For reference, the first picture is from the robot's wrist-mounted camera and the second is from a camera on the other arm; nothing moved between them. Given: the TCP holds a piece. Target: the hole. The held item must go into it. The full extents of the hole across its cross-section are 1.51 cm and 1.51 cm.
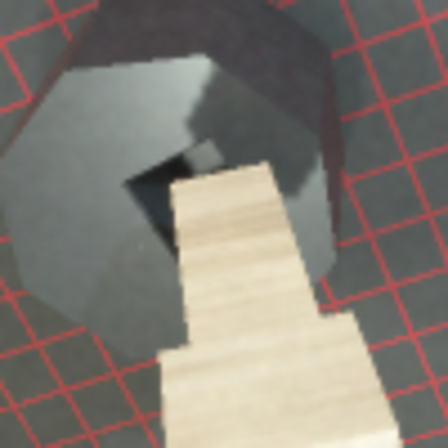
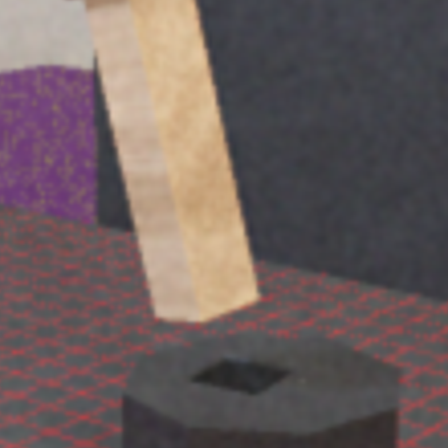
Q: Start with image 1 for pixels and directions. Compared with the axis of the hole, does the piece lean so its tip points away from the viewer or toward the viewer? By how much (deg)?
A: Away, 11 deg
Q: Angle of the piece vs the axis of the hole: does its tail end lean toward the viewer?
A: Yes
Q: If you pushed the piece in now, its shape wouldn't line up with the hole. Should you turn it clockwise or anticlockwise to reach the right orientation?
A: Turn it anticlockwise.
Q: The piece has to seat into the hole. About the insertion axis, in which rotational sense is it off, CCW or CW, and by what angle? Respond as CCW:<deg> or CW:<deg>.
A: CW:20
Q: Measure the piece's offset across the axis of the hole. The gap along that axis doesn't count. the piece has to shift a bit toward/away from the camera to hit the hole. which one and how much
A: away, 4.9 mm
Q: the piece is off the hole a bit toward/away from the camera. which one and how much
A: toward, 4.9 mm
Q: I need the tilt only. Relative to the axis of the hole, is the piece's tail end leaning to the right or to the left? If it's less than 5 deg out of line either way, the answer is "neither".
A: Right
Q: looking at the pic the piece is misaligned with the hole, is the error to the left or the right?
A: to the right
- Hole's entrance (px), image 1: [194, 202]
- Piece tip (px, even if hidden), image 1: [229, 218]
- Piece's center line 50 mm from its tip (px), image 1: [261, 363]
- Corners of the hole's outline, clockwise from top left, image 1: [125, 184], [209, 140], [262, 219], [179, 260]
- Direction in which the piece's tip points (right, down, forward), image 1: [-0.10, -0.39, 0.92]
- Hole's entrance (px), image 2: [240, 374]
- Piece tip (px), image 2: [207, 310]
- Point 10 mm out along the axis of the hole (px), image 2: [240, 323]
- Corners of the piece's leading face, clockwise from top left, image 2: [159, 319], [213, 298], [256, 301], [202, 323]
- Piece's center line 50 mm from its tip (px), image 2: [150, 51]
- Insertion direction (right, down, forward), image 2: [-0.01, 0.97, 0.24]
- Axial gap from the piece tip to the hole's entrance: 11.3 mm
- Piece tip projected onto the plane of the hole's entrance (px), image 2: [207, 366]
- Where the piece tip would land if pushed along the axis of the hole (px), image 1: [236, 183]
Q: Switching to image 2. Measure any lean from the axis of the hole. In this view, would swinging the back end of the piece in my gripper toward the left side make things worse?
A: Yes
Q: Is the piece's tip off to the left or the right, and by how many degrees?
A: The right, 13°
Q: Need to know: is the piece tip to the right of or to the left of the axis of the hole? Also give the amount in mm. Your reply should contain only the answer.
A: Left, 6.2 mm
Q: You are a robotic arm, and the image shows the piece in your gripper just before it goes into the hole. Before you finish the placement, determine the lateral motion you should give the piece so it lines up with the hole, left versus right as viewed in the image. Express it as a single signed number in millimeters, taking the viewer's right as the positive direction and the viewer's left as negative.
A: +6.2 mm
